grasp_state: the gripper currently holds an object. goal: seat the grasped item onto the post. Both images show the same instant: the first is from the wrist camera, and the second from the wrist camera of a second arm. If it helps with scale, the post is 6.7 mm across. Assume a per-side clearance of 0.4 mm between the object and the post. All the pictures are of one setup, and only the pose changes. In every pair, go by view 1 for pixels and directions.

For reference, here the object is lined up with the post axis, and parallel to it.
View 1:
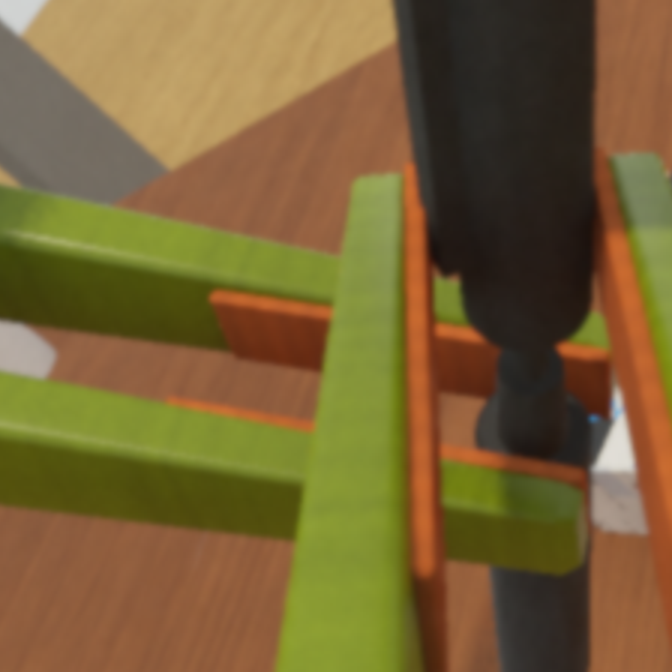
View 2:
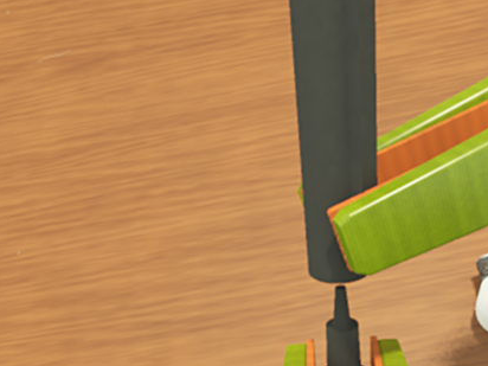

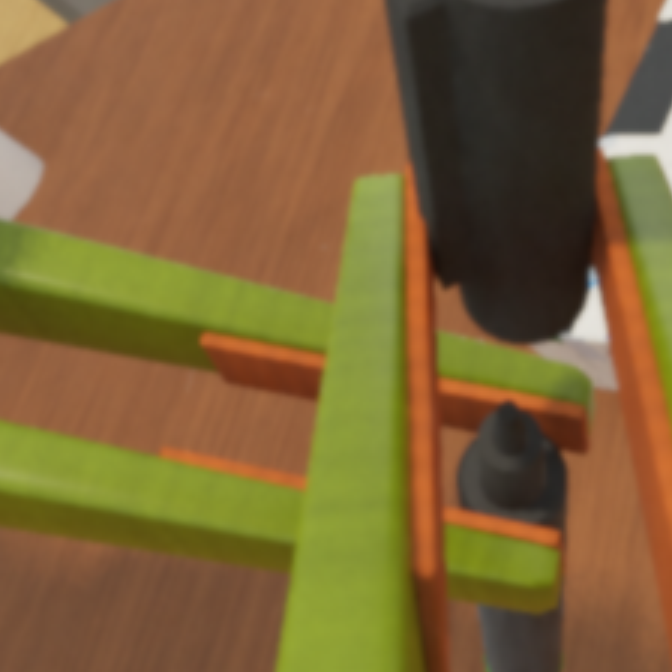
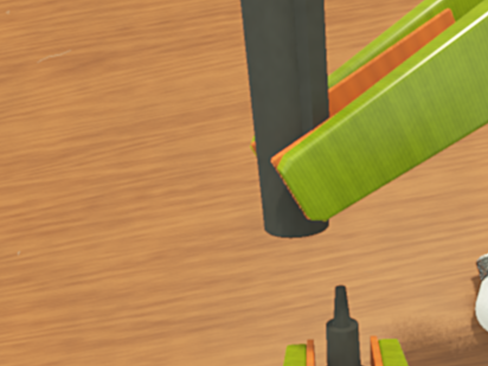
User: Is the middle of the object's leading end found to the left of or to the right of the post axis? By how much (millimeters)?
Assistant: Right, 2 mm
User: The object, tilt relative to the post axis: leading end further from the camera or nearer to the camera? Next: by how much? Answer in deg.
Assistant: 0 degrees
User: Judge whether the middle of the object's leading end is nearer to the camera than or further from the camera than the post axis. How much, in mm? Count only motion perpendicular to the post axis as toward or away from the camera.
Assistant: Further, 7 mm

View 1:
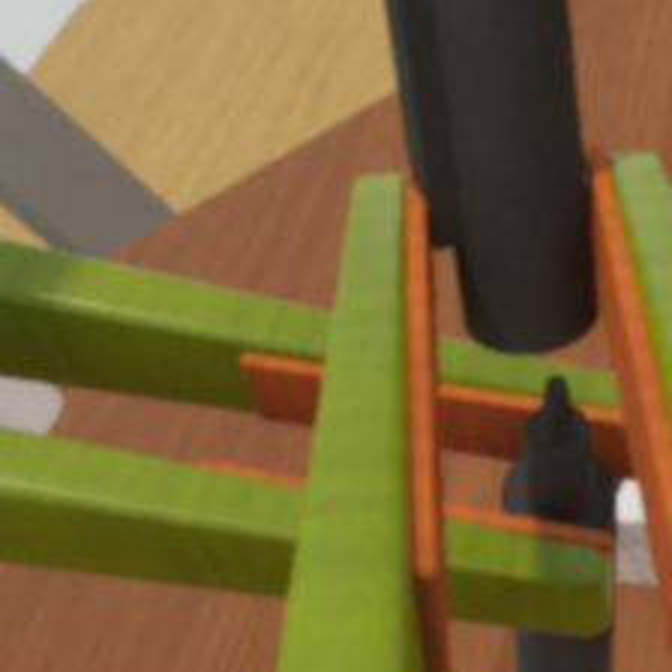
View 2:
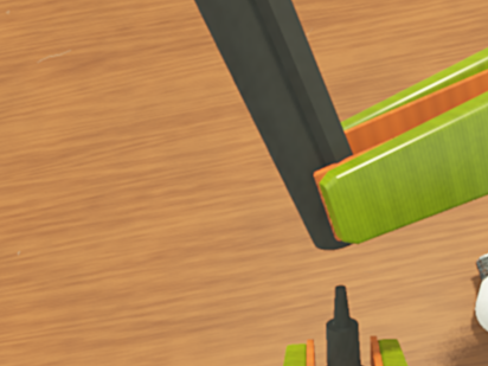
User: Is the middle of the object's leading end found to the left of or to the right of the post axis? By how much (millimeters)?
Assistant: Left, 2 mm
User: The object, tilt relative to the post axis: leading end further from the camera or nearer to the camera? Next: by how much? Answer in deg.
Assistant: Nearer, 21 degrees
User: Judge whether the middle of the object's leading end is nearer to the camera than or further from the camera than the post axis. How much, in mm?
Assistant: Nearer, 1 mm
